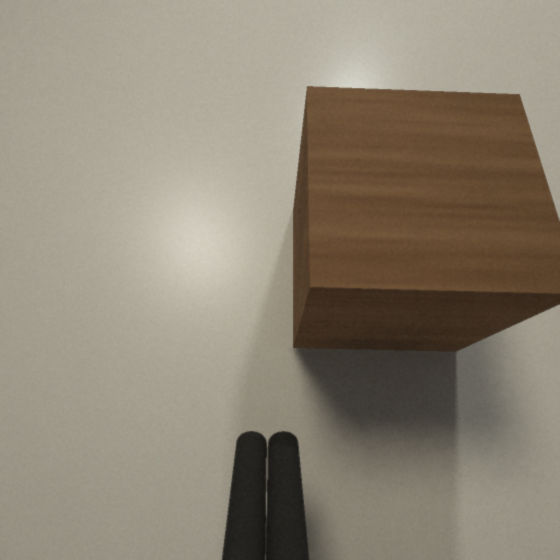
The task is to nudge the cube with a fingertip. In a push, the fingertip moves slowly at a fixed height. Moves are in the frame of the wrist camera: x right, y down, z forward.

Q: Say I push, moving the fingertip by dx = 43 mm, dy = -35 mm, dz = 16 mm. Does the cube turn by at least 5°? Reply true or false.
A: true
